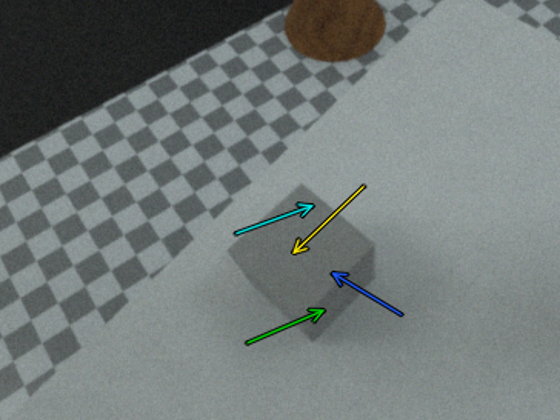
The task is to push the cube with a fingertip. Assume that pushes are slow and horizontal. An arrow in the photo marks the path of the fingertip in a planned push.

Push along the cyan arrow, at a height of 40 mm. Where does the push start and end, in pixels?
From [236, 233] to [311, 206]

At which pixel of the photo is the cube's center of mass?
[307, 265]

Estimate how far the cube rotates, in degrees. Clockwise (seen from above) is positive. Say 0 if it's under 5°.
19
